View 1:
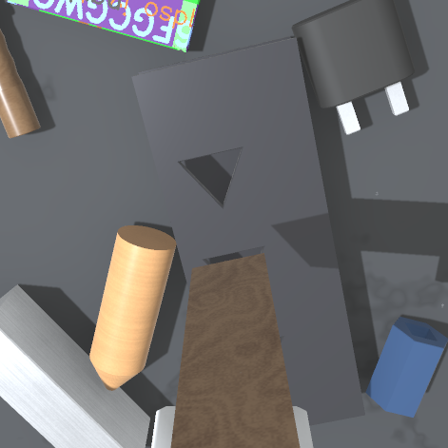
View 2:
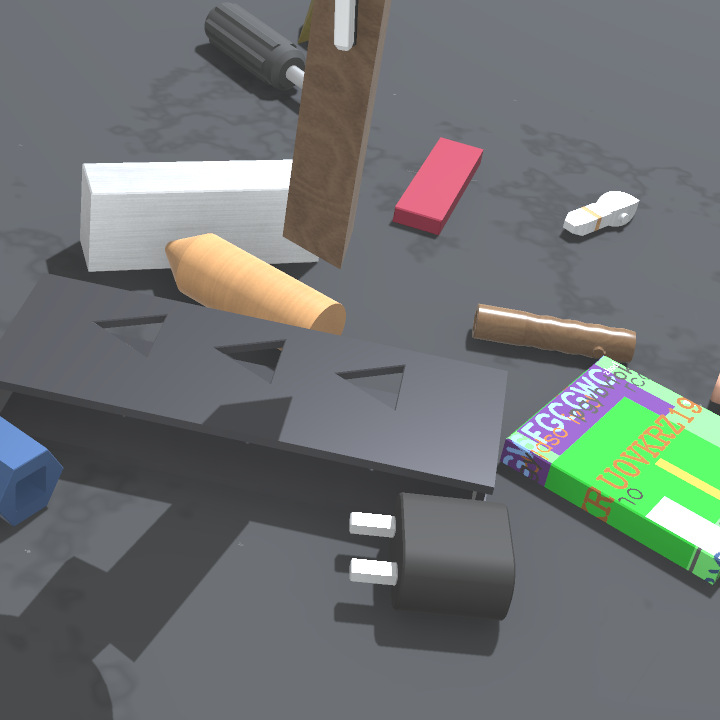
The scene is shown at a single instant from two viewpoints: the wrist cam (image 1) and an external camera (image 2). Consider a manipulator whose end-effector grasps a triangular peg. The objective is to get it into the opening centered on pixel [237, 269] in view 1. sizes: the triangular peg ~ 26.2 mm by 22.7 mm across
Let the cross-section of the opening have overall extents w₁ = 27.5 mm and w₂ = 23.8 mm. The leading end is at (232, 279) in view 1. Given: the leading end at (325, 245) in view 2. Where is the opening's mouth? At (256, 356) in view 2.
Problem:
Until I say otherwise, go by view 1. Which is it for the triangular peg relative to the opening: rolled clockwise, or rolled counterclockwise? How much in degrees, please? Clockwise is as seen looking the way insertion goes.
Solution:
0°
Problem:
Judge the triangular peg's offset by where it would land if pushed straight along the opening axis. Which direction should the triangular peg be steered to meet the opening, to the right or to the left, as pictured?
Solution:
It should be steered to the right.
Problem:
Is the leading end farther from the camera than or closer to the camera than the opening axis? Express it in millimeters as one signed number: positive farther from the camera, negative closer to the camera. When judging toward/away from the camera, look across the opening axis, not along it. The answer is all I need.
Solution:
-18.6
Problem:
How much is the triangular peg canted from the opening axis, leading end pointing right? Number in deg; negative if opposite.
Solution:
0
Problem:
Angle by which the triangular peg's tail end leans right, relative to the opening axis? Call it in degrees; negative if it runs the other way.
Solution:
0
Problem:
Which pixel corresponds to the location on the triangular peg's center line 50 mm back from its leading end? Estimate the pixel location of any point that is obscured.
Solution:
(235, 352)
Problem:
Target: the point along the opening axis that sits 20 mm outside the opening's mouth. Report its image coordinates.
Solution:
(238, 287)
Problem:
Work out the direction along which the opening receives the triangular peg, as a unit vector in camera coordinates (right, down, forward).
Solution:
[0.00, -0.31, 0.95]
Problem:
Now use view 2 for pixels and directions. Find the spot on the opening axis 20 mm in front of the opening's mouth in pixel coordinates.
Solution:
(262, 312)
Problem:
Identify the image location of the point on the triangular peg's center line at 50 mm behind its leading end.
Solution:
(345, 114)
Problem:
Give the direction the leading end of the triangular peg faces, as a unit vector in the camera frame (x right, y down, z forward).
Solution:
[-0.15, 0.79, 0.59]
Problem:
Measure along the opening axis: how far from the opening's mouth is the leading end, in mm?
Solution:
53.6 mm
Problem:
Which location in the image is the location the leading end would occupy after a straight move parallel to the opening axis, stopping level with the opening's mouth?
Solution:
(306, 368)
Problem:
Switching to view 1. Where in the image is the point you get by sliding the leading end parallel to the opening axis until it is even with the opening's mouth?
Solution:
(230, 230)
